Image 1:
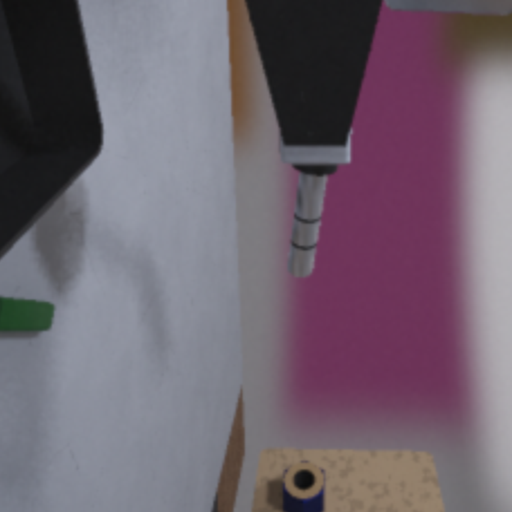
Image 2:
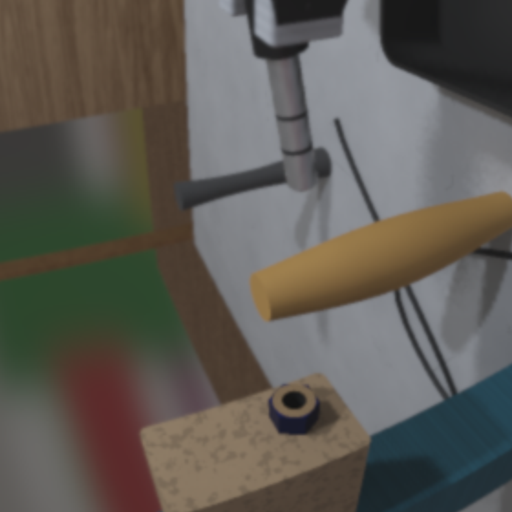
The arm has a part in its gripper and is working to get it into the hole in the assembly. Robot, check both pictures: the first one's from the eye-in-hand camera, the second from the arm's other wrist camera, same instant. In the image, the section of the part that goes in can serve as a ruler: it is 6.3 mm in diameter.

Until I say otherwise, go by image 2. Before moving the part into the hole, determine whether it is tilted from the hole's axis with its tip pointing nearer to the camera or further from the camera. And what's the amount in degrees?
Nearer, 1 degree

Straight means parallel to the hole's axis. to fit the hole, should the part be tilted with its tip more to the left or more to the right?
left

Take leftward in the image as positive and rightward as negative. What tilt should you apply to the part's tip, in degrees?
9°

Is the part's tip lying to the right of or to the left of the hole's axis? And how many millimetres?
Right, 1 mm

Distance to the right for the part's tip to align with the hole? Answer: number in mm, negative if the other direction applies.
-1

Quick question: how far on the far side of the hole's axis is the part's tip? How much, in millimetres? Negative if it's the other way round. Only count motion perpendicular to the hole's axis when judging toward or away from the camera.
0
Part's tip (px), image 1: (299, 272)
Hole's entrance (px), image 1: (304, 479)
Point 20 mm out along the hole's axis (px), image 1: (303, 429)
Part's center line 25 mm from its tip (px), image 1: (311, 184)
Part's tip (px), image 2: (303, 185)
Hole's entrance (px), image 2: (294, 400)
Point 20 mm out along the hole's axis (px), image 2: (295, 354)
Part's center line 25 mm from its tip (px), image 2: (285, 73)
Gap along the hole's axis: 72 mm
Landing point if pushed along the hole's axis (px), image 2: (296, 399)
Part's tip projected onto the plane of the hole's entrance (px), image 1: (301, 479)

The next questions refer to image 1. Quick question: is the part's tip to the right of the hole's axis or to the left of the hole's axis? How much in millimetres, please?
Left, 1 mm

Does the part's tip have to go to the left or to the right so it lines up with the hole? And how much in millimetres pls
Right, 1 mm
